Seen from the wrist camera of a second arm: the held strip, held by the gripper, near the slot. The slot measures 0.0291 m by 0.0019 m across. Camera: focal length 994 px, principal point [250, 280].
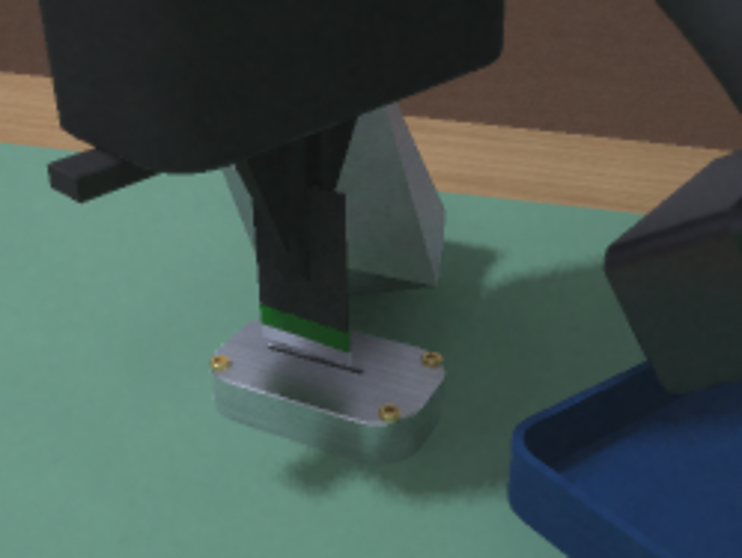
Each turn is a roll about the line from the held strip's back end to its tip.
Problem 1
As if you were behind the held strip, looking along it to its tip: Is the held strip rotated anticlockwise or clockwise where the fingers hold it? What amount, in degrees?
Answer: Anticlockwise, 12°

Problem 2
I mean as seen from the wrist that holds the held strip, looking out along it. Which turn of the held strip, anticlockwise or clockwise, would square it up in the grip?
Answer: Clockwise

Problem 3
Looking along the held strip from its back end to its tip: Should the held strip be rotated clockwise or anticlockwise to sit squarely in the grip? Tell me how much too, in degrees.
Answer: Clockwise, 12°

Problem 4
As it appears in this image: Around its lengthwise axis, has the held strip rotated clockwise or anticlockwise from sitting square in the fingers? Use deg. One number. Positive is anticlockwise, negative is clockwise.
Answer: 12
